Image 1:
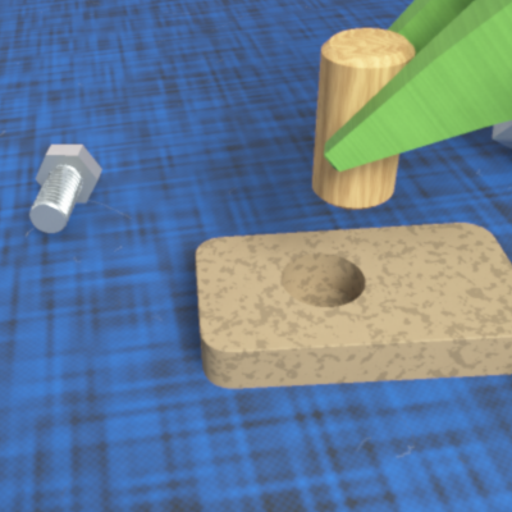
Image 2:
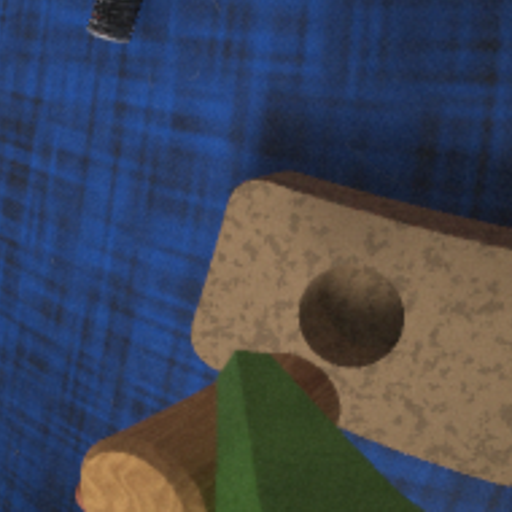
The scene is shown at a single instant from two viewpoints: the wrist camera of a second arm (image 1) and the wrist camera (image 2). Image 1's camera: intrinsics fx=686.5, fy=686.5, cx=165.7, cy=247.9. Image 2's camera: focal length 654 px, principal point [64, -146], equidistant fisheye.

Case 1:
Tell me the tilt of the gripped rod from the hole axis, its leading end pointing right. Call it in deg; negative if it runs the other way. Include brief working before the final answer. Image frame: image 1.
Leading end at [351, 191]
30 mm back along its center line: [362, 99]
If it were straight, that would be at [362, 99]
The difference has a component of 0.0 px right
At about 3.78 px/mm, that's 0.0 / 3.78 = 0.0 mm
Its rear end leans asin(0.0 / 30) = 0° that way
So: 0

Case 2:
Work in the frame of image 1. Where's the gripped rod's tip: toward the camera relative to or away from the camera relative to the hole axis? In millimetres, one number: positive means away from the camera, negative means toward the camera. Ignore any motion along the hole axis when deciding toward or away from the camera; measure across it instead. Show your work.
Image 1: leading end at [351, 191], hole at [322, 279]
Image 2: leading end at [288, 401], hole at [349, 317]
Let g be the gap along the axis, d the offset away from image 1's camera, and s the offset to the right in image 1
s ≈ 6.2 mm
In image 1 it looks 27.2 mm out along the axis: 0.76 g + 0.65 d - 0.01 s = 27.2
In image 2 it looks 19.2 mm out along the axis: 0.48 g - 0.84 d - 0.24 s = 19.2
Solving: g = 38.2 mm, d = -2.8 mm
So: -2.8
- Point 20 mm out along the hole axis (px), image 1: [327, 231]
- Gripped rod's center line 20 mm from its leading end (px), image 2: [232, 442]
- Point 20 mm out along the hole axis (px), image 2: [313, 345]
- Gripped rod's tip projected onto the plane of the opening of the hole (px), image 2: [363, 339]
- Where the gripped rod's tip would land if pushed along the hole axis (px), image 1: [341, 286]

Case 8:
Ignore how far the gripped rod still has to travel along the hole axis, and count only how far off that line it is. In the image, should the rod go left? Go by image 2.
Yes

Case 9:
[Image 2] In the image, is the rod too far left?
No
